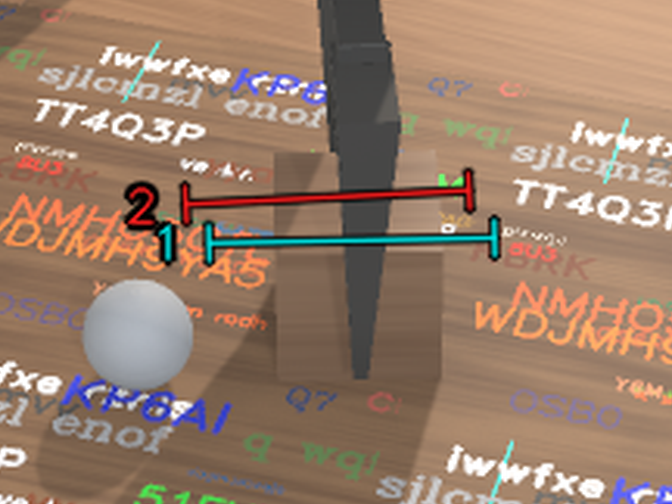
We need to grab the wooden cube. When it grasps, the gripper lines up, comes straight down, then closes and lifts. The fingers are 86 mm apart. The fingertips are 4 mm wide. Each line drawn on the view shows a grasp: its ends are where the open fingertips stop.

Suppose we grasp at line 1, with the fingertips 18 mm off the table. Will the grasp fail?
No
